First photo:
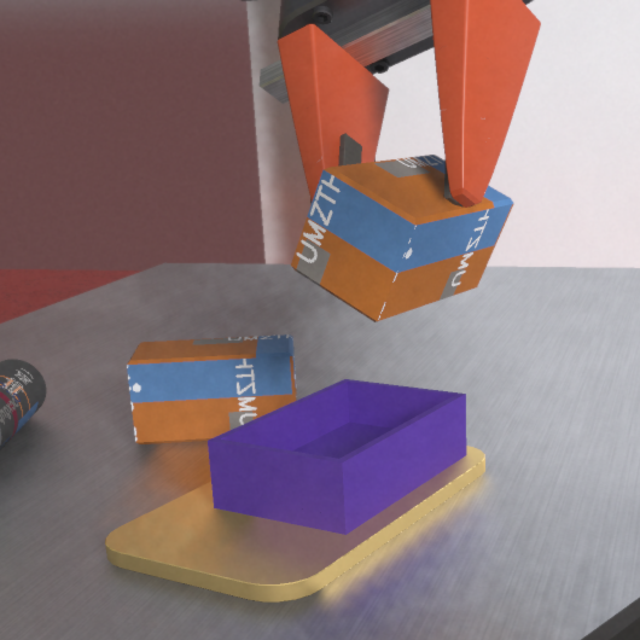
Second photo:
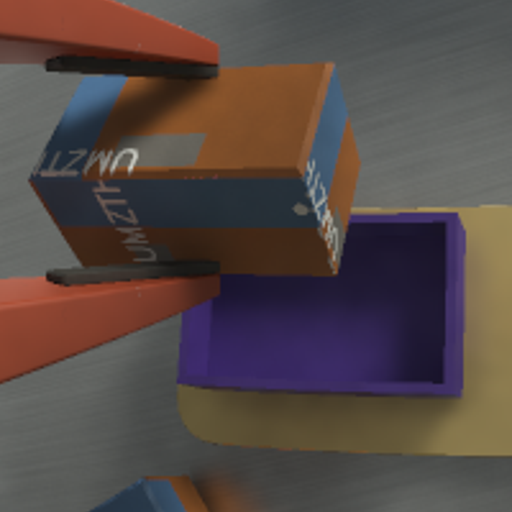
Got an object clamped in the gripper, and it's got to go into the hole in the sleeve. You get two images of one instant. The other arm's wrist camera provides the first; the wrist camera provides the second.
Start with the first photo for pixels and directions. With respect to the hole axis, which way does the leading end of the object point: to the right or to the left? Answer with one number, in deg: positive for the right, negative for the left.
-22
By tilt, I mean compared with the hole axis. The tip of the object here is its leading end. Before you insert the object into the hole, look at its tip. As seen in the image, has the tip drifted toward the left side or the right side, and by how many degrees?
The left side, 22 degrees
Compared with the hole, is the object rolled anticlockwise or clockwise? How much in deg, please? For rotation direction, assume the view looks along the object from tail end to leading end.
clockwise, 1°
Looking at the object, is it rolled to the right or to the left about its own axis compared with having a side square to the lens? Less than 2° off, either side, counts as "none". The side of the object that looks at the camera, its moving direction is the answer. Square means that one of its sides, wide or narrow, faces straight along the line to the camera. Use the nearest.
left
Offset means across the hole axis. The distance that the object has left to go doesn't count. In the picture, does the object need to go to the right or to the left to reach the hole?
It needs to go to the left.
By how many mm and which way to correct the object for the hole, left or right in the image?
11.6 mm left
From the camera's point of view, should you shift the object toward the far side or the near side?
The near side
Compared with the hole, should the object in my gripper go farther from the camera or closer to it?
It should go closer to the camera.
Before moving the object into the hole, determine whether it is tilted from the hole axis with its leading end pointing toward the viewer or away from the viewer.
away
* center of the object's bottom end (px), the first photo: (387, 280)
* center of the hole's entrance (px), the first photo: (343, 415)
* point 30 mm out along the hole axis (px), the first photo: (337, 289)
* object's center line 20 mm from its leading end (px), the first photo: (418, 201)
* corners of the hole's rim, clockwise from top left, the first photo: (219, 439), (347, 381), (455, 394), (339, 458)
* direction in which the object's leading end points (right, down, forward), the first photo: [-0.35, 0.79, 0.50]
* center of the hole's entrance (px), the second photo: (313, 300)
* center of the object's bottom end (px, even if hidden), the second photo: (222, 220)
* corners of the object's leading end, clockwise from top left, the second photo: (132, 174), (355, 171), (333, 274), (92, 268)
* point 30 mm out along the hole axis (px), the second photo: (266, 271)
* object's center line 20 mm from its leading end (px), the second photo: (185, 137)
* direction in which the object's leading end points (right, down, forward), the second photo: [0.18, 0.68, 0.71]
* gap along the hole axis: 31.2 mm
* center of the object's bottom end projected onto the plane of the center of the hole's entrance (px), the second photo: (277, 258)
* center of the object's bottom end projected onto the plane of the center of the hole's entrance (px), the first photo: (392, 410)
